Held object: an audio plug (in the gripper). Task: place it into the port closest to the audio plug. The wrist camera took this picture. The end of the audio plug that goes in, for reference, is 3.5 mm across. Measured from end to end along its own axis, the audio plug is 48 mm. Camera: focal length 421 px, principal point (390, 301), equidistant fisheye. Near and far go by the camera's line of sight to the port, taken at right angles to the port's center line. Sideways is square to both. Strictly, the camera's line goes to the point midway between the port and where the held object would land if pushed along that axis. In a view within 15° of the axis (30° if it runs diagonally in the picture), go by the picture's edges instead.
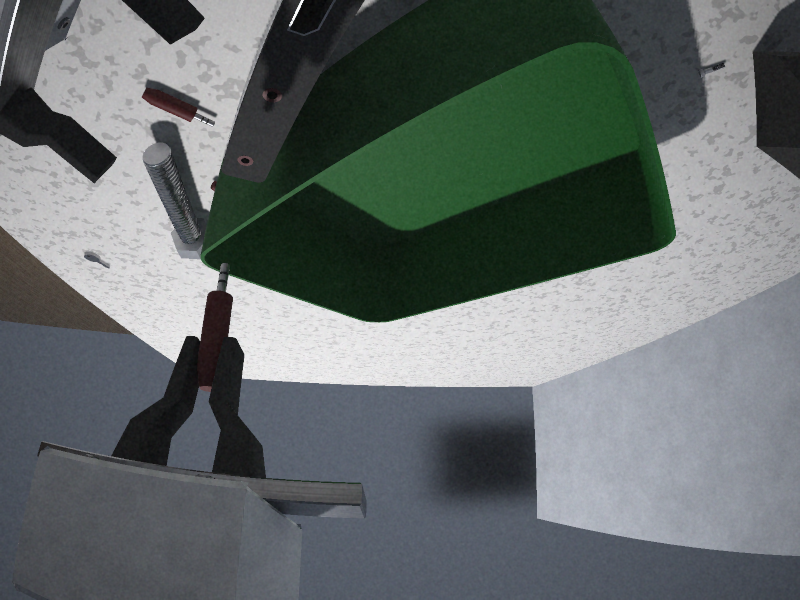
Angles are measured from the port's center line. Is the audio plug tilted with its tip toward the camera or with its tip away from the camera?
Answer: It's tilted 10° with its tip away from the camera.
